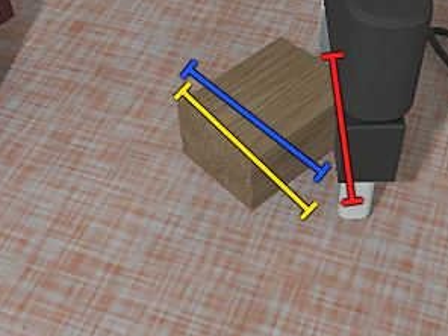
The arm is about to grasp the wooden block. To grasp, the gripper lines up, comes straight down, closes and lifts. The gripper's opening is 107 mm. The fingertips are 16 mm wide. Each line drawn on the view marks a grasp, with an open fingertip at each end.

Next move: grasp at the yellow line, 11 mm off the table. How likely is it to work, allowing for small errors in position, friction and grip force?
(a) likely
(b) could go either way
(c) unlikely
a
